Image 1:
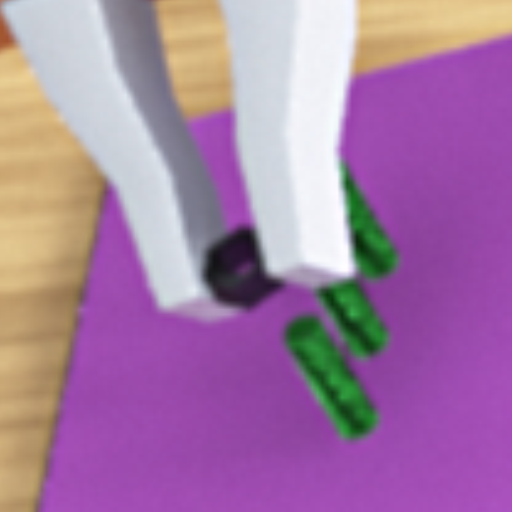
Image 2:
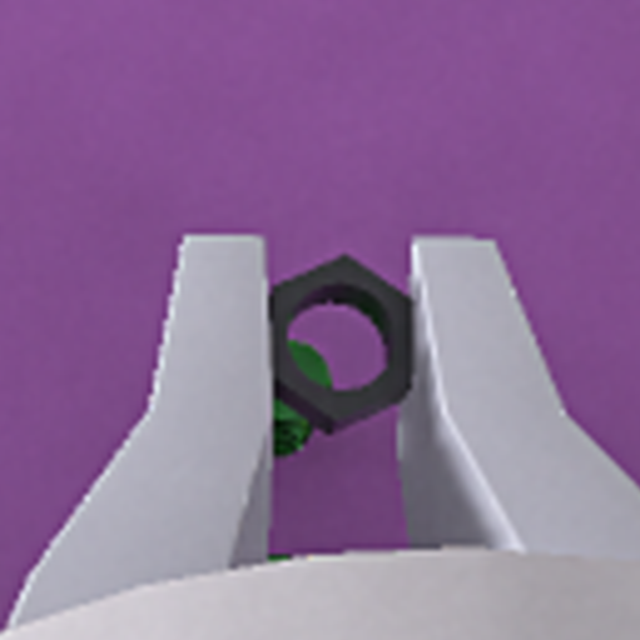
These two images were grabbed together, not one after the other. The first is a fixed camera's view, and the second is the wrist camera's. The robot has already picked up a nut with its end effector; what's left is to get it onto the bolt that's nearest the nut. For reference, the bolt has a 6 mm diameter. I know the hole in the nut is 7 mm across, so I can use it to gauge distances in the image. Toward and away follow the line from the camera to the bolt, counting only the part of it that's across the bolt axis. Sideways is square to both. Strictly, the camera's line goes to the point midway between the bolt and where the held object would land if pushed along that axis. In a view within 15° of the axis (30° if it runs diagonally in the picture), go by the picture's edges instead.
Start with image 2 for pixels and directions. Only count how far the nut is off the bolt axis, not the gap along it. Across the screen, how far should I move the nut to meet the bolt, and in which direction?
2.2 mm to the left
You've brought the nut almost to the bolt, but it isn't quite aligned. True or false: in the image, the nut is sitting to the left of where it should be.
False
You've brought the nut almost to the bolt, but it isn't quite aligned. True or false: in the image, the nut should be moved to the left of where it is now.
True
